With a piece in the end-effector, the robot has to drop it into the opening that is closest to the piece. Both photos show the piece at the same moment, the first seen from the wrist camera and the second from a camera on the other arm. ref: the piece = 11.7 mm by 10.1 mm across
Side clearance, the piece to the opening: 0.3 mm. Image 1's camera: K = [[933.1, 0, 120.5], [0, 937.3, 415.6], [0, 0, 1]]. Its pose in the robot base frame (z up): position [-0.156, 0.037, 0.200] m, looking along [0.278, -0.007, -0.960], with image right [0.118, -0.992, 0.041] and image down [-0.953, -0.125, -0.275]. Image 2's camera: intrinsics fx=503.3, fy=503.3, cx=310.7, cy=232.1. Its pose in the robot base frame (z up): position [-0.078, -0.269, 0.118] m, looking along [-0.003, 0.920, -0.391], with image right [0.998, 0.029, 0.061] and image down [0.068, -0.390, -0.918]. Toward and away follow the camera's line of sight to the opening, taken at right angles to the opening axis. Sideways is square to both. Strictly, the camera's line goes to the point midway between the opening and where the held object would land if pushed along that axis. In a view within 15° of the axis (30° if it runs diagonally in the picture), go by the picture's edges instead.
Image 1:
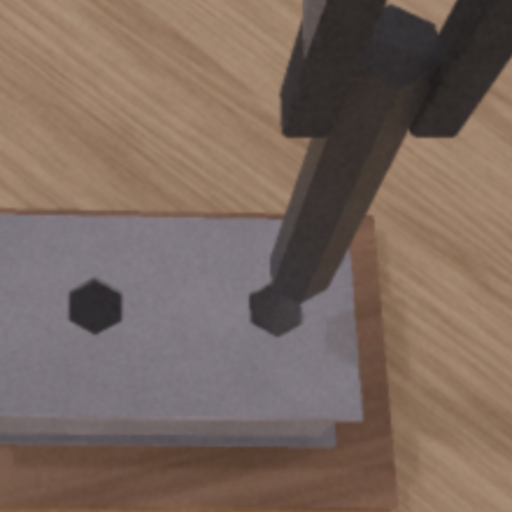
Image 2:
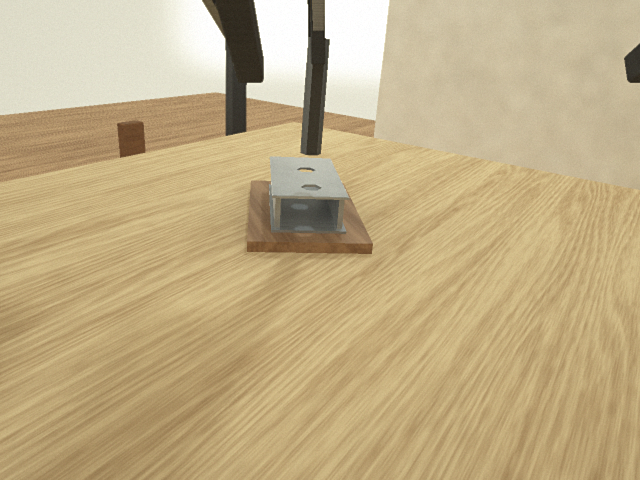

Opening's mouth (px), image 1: (276, 308)
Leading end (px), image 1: (298, 273)
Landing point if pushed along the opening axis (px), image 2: (308, 187)
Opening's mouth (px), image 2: (311, 187)
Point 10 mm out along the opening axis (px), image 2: (312, 170)

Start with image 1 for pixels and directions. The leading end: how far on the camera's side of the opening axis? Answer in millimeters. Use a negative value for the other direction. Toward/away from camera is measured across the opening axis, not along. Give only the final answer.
+1.4

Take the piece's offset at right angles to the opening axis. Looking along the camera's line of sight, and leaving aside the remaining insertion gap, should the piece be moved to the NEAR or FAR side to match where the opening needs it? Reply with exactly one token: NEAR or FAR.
FAR
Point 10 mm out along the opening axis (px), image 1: (286, 288)
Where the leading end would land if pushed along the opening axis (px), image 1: (276, 316)
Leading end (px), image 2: (310, 153)
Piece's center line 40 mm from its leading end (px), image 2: (316, 79)
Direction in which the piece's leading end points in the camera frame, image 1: [0.00, 0.29, 0.96]

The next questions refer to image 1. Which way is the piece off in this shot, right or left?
It's off to the right.

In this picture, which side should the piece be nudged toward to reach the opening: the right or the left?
It should be nudged toward the left.
